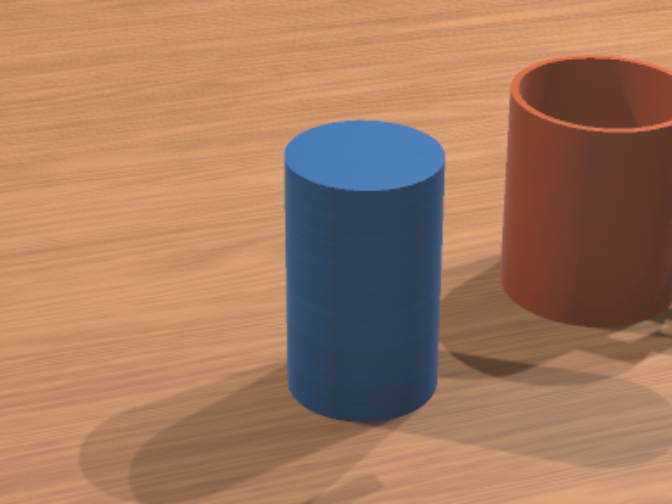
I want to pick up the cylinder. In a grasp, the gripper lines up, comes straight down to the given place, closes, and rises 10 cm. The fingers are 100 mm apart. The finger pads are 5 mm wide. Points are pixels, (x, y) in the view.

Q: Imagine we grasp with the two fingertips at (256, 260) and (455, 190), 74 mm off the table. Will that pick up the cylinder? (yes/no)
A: yes
